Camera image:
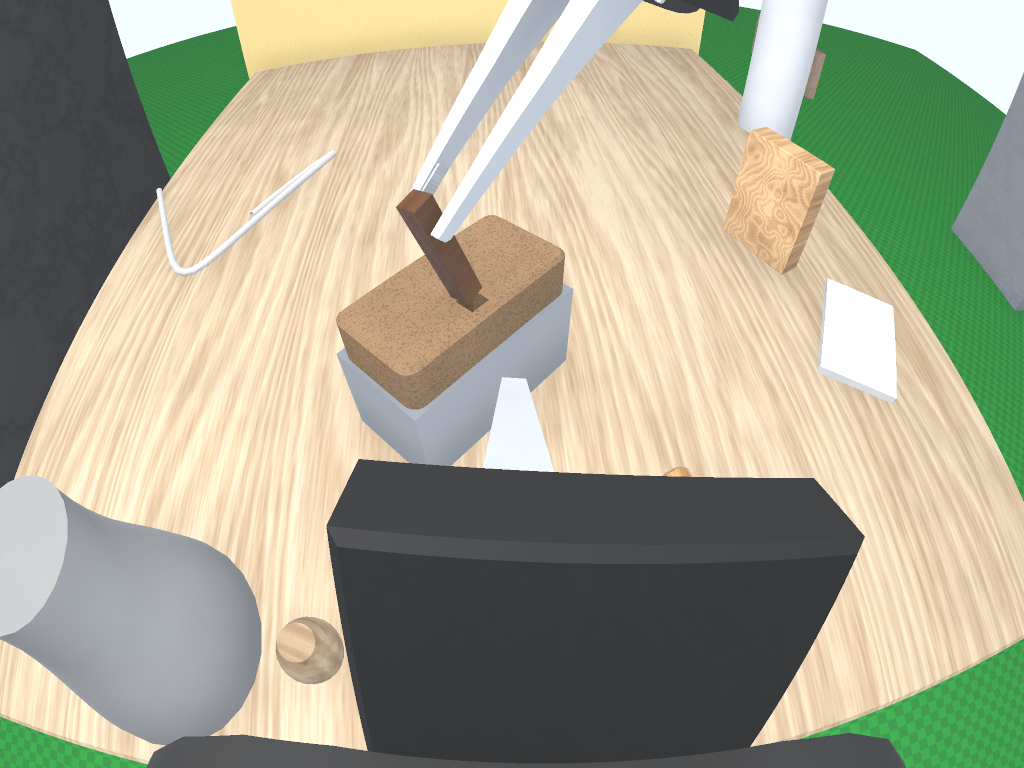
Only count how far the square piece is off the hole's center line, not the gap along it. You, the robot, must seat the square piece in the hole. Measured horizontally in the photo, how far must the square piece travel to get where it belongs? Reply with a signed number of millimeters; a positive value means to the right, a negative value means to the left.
+2 mm
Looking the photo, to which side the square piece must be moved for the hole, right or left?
Right
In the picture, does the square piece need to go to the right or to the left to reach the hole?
It needs to go to the right.
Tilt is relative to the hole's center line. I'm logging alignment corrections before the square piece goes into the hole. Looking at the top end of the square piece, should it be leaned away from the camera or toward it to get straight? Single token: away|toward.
away
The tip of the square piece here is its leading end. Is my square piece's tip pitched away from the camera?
Yes.
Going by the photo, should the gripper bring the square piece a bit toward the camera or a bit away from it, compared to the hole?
A bit toward the camera, 1 mm.
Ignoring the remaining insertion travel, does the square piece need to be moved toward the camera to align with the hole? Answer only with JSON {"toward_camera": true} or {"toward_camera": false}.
{"toward_camera": true}
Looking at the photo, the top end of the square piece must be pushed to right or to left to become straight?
right
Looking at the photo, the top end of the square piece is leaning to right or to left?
left
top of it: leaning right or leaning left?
left
